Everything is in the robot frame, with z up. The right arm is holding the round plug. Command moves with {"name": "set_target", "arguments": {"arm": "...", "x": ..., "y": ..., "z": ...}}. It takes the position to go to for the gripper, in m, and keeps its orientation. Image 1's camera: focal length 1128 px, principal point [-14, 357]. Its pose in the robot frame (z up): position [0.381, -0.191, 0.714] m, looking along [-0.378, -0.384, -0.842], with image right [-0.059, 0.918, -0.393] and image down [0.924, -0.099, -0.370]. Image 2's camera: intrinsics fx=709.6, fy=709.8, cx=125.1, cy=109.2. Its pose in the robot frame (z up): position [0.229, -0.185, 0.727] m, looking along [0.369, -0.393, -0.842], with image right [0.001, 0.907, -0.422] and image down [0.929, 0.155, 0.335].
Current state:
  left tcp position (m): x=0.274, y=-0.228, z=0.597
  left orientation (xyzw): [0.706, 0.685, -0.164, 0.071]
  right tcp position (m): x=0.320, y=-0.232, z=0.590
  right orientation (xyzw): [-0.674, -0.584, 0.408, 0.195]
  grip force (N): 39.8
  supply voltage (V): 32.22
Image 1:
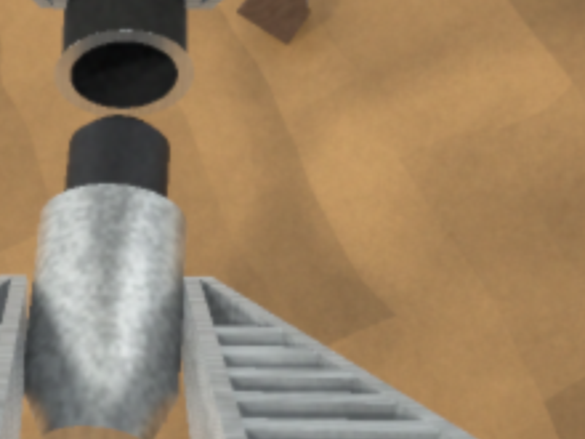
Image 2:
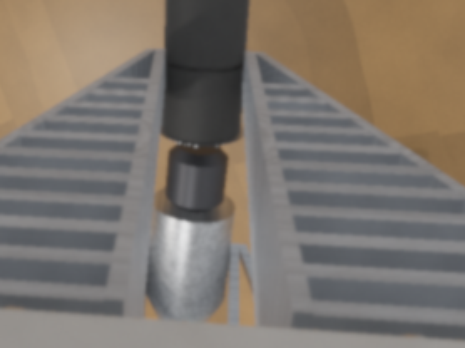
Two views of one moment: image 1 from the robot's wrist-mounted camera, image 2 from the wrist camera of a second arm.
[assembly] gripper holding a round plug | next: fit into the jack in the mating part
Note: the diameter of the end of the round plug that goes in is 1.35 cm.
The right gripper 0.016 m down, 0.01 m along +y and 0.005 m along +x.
{"name": "set_target", "arguments": {"arm": "right", "x": 0.325, "y": -0.222, "z": 0.574}}
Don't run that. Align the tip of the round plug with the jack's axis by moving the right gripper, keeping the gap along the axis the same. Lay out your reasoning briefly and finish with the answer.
Now at x=0.320, y=-0.232, z=0.590
Move by x=0.000, y=0.002, z=0.005
x: 0.320 + 0.000 = 0.320
y: -0.232 + 0.002 = -0.230
z: 0.590 + 0.005 = 0.595
So: {"name": "set_target", "arguments": {"arm": "right", "x": 0.320, "y": -0.230, "z": 0.595}}
